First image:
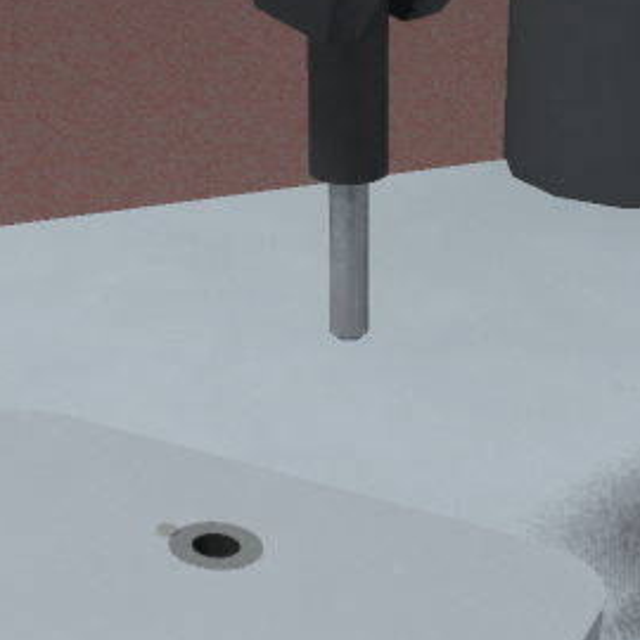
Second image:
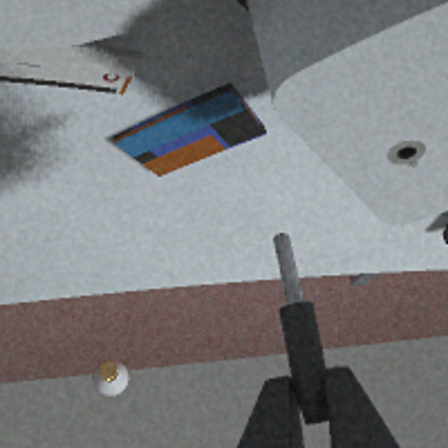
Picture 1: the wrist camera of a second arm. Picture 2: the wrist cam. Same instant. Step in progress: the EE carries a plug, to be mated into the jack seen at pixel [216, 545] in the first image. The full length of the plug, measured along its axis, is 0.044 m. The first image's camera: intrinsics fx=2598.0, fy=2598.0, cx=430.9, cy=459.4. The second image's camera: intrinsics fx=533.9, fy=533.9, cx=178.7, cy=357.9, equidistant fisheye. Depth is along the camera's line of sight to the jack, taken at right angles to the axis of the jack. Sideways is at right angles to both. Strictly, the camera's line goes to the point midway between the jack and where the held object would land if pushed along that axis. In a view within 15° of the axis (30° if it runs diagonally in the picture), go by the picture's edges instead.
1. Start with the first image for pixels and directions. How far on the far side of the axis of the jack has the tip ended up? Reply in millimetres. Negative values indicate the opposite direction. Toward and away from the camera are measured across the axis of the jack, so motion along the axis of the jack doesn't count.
33
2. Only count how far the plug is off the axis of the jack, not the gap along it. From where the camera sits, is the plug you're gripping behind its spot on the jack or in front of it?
Behind
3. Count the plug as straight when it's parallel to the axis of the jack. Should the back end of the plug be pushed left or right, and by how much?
Right, 5°
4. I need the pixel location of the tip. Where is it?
(349, 335)
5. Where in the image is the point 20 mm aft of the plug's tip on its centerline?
(348, 152)
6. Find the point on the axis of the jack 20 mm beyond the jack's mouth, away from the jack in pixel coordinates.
(231, 354)
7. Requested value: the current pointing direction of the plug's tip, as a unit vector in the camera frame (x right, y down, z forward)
[-0.01, 0.90, 0.44]
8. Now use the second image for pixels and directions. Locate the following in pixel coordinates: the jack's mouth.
(406, 152)
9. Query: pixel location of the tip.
(280, 235)
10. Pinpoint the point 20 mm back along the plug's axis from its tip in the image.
(297, 315)
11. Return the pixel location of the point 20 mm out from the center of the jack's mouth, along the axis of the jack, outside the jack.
(431, 232)
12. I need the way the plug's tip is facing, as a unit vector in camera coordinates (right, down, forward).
[-0.14, -0.97, 0.21]
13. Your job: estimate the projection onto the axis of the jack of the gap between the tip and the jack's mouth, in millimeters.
7 mm
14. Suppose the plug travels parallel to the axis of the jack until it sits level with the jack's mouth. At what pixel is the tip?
(276, 209)
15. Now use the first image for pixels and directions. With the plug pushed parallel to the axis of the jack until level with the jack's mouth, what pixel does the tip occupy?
(342, 398)
